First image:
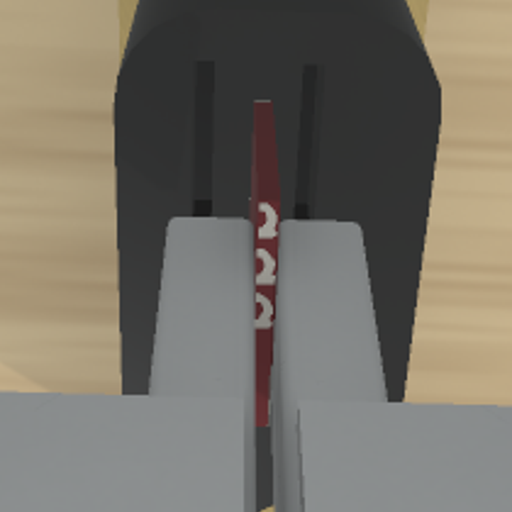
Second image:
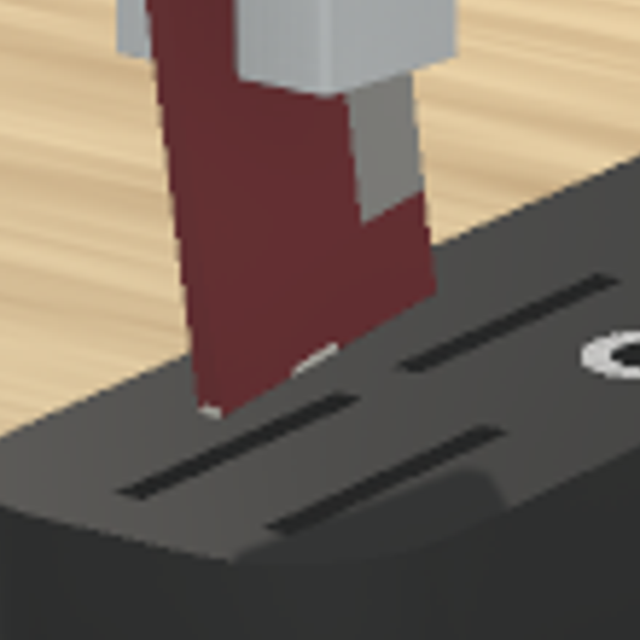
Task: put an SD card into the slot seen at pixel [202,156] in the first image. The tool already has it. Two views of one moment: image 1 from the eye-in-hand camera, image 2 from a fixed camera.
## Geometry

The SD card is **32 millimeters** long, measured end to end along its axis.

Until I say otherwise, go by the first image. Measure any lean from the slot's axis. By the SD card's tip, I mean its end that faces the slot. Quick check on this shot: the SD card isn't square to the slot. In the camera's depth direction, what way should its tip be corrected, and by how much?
Toward the camera, 5°
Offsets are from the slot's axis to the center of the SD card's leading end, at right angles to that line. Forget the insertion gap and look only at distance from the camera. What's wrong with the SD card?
Too far from the camera.
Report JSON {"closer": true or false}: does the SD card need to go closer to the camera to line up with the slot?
{"closer": true}
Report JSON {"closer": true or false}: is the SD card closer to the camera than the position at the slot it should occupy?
{"closer": false}
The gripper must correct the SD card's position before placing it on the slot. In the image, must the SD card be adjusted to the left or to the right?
To the left
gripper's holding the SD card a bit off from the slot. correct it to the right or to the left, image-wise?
to the left
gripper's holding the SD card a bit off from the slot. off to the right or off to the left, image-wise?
to the right
